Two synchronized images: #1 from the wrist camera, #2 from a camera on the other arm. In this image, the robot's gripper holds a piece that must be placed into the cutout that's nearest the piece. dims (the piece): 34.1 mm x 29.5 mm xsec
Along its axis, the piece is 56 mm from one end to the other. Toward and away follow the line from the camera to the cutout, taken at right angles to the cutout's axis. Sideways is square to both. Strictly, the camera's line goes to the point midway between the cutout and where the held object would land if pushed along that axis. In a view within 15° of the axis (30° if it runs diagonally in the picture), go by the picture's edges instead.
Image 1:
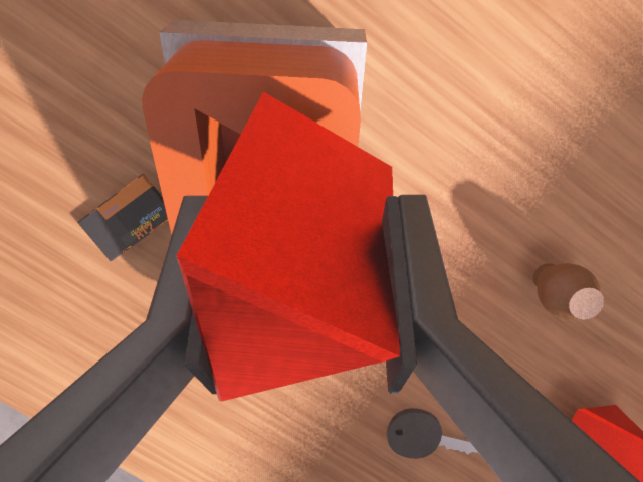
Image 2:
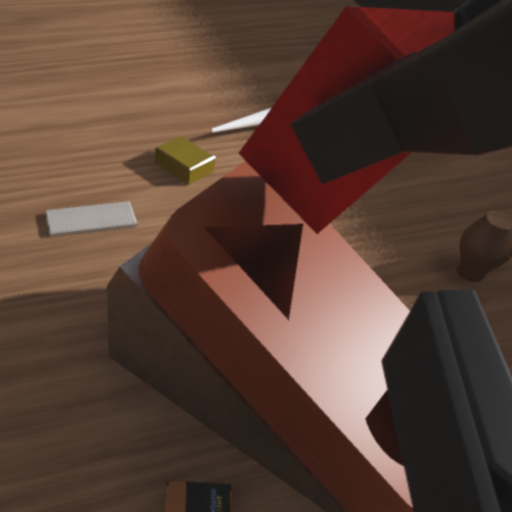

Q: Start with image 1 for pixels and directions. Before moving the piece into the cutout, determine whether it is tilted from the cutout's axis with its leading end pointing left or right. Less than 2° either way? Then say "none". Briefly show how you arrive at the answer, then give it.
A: Leading end at [310, 160]
50 mm back along its center line: [272, 318]
If it were straight, that would be at [293, 319]
The difference has a component of 21.1 px left
At about 6.35 px/mm, that's 21.1 / 6.35 = 3.3 mm
Its back end leans asin(3.3 / 50) = 4° that way, so its leading end points right
=> right
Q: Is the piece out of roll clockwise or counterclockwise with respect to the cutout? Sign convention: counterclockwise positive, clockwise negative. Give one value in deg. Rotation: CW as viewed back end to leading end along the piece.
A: 3
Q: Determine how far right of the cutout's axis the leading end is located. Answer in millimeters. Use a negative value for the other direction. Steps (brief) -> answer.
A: Leading end at [310, 160], cutout at [243, 175]
Gap along the axis ≈ 10.9 mm
Pushed straight in, it lands at [312, 139]
Its miss has a component of 60.2 px right
Scale that way ≈ 3.72 px/mm
Offset = 60.2 / 3.72 = 16.2 mm
=> 16.2
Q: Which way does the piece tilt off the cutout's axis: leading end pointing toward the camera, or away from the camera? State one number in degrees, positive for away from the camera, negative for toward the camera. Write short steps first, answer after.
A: If it were straight, the piece would be seen about 30° from end-on
It's seen about 30° from end-on
Its back end leans 30 - 30 = 0°
=> 0
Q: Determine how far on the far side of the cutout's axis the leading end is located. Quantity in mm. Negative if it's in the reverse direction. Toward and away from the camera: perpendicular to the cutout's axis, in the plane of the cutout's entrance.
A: -15.9
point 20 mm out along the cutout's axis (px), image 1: [229, 218]
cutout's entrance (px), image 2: [266, 256]
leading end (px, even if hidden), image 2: [293, 180]
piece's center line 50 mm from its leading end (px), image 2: [403, 60]
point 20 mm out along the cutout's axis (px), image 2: [303, 221]
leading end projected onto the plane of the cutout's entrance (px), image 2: [274, 199]
